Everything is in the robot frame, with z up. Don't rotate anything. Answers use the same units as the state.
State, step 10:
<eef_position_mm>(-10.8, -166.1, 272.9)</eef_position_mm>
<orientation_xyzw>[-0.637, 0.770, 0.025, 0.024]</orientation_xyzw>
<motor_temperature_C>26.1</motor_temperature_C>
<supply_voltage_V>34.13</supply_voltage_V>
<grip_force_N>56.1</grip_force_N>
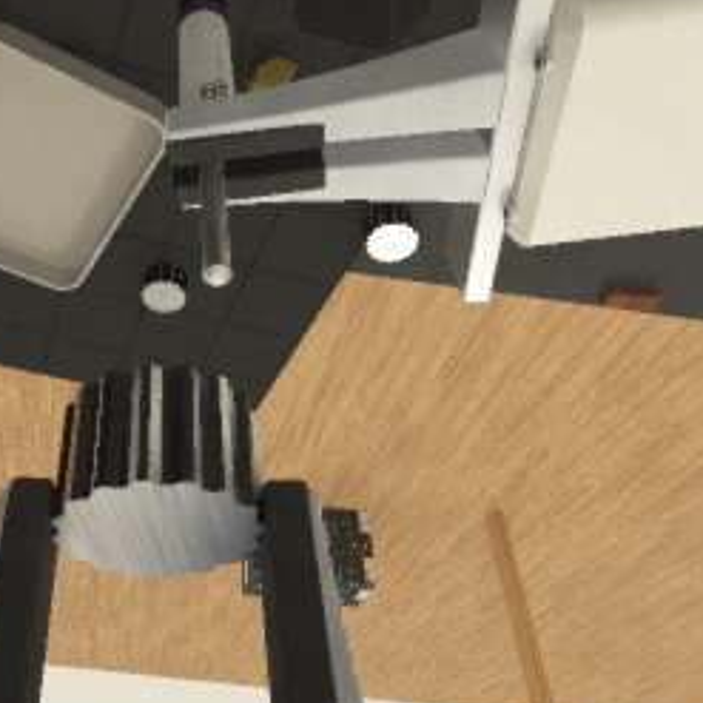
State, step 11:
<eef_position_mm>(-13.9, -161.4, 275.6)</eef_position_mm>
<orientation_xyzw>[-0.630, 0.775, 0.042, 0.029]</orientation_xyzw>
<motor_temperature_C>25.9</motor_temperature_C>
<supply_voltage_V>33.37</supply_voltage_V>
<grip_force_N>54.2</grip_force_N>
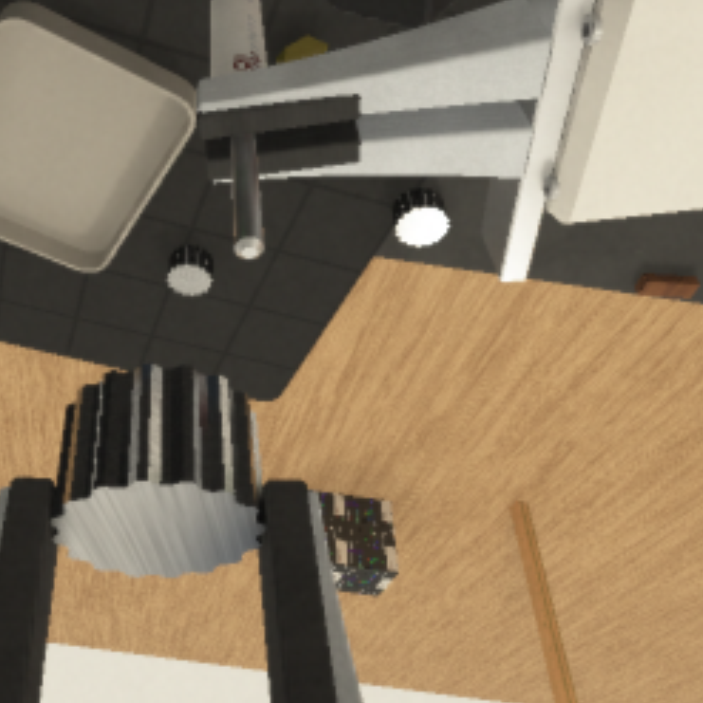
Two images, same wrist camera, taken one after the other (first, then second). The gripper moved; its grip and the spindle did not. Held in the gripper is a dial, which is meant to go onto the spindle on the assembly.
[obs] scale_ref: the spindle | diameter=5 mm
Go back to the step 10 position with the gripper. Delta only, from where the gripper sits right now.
(3.1, -4.7, -2.7)
